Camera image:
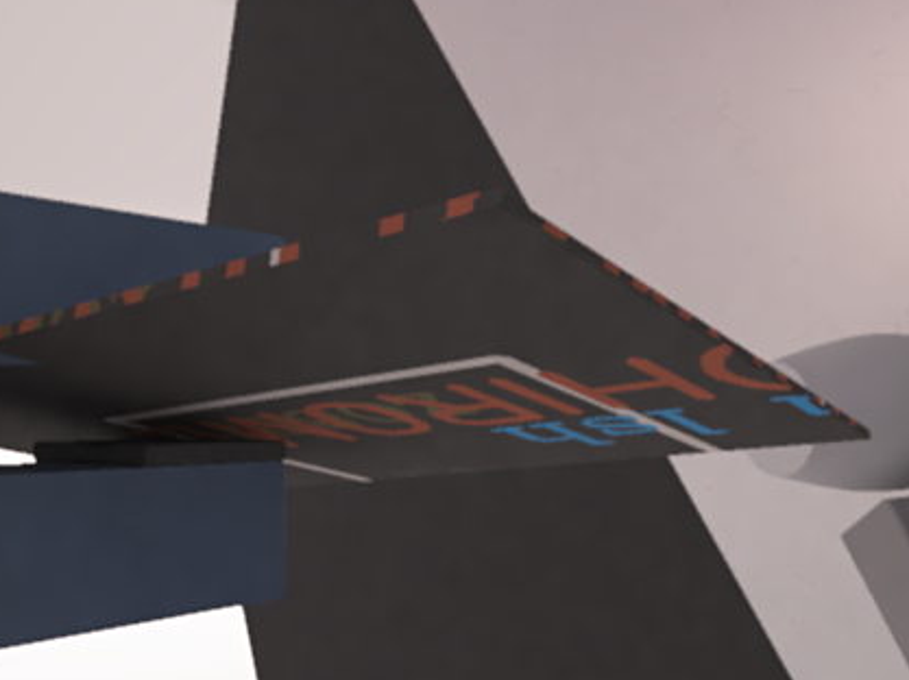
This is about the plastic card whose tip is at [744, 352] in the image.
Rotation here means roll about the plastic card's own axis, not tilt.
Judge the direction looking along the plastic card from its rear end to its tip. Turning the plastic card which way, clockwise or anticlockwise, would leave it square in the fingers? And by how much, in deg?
Clockwise, 13°

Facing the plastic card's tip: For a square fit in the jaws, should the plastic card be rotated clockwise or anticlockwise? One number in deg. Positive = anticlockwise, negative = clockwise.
13

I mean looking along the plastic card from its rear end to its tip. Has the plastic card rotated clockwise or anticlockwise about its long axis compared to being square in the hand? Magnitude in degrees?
Anticlockwise, 13°
